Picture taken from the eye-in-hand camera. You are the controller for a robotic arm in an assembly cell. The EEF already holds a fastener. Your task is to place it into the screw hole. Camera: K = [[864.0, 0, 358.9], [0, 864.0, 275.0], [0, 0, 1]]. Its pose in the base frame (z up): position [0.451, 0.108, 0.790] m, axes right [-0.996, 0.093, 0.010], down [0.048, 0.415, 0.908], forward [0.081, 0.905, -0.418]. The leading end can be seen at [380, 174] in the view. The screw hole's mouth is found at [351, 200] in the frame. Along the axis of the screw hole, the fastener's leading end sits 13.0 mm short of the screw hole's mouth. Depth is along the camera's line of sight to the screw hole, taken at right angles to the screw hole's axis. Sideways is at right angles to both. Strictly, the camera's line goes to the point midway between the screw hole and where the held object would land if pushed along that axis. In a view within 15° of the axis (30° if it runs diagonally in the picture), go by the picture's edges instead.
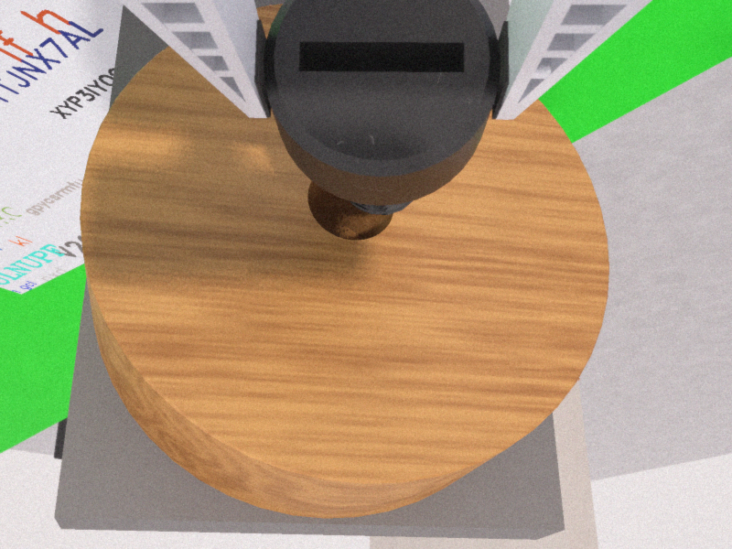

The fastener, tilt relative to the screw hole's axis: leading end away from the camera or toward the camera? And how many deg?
away, 19°

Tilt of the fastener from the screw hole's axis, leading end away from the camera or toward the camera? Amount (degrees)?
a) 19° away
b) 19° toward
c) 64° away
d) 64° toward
a

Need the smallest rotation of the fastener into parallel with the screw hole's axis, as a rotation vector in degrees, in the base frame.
[14, -4, -14]

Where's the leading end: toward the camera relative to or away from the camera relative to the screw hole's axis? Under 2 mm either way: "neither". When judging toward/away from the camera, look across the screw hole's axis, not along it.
neither

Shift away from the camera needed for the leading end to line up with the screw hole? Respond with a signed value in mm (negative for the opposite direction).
-1.5

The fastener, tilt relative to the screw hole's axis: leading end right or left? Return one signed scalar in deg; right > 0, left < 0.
7

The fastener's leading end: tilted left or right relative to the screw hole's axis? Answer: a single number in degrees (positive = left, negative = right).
-7

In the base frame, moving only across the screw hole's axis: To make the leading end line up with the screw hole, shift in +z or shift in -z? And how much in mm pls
+z, 0.1 mm
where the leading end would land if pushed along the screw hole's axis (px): [367, 202]

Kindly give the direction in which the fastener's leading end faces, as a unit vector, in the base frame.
[0.07, 0.97, -0.25]
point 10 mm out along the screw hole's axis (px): [360, 179]
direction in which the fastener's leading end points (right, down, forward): [0.02, 0.18, 0.98]
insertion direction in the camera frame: [-0.22, 0.41, 0.89]
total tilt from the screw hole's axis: 20°
